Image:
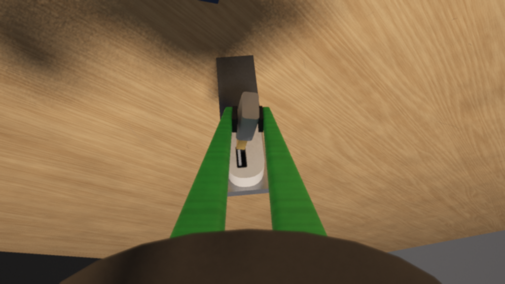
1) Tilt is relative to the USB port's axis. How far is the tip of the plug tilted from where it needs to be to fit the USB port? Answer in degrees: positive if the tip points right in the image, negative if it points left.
-10°
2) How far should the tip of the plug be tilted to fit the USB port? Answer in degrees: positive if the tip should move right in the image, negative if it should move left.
+10°
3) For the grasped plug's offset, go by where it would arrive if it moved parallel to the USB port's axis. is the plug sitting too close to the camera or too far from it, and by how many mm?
too far from the camera, 4.7 mm
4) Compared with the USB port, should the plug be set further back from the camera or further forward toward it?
Further forward
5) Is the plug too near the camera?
No
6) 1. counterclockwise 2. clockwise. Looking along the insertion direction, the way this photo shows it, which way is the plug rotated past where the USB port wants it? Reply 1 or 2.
2
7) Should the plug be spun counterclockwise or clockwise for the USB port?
Counterclockwise
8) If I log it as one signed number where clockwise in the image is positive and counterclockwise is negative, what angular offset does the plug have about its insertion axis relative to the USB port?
5°
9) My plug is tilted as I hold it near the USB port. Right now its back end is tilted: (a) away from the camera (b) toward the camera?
a
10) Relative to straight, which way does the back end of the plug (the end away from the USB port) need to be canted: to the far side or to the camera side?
Camera side
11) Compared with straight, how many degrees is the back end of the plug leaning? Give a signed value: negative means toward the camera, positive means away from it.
+3°
